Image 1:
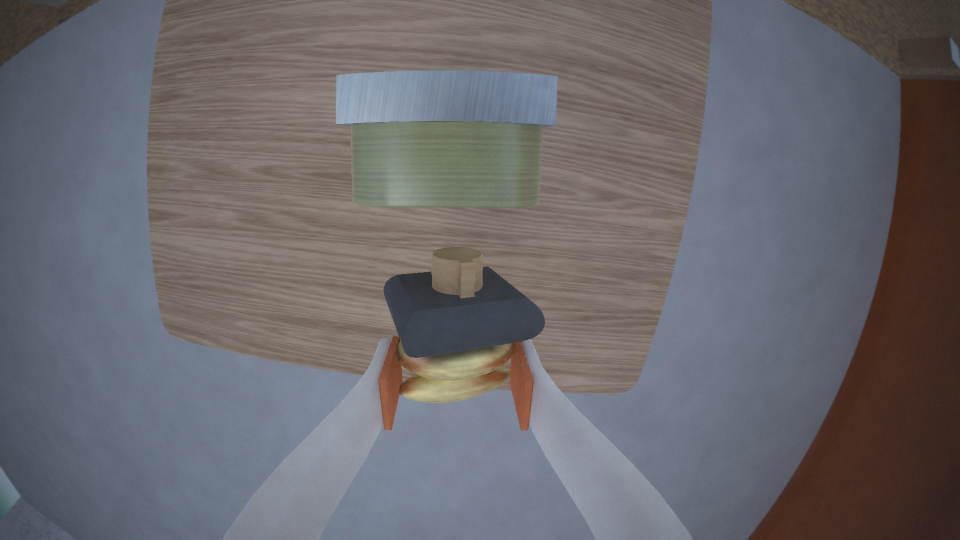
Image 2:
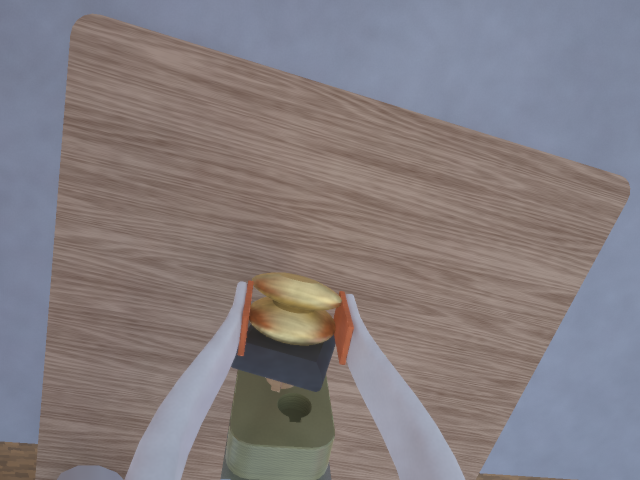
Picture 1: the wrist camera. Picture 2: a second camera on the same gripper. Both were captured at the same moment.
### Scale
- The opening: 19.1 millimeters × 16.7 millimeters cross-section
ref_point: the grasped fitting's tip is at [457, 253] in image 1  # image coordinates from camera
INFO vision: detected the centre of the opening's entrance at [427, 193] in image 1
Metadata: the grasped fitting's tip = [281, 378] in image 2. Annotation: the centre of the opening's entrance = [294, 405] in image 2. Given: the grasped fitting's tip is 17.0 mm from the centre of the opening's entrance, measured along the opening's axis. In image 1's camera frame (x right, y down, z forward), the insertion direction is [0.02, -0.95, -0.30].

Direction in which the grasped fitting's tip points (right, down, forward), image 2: [-0.17, 0.93, 0.33]
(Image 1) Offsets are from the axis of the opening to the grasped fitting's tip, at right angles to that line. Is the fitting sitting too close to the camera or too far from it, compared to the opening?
Too close
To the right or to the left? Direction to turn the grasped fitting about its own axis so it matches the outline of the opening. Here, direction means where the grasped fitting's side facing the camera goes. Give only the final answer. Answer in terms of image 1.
Left
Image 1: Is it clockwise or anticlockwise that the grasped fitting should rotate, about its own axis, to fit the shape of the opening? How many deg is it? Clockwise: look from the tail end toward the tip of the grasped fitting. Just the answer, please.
Anticlockwise, 17°
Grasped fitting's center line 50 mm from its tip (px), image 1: [456, 394]
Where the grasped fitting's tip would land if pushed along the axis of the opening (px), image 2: [276, 407]
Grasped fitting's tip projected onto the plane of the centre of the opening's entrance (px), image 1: [458, 195]
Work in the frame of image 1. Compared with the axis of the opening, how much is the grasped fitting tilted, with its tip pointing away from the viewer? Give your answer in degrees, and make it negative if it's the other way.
0
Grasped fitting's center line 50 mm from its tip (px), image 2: [298, 280]
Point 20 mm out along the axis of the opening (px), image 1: [428, 260]
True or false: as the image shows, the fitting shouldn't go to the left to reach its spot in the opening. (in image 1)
False
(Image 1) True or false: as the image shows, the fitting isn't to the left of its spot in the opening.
True
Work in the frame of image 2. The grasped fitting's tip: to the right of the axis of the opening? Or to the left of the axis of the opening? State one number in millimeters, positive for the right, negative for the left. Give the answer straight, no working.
-8
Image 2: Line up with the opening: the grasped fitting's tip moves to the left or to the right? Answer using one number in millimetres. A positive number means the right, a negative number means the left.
8
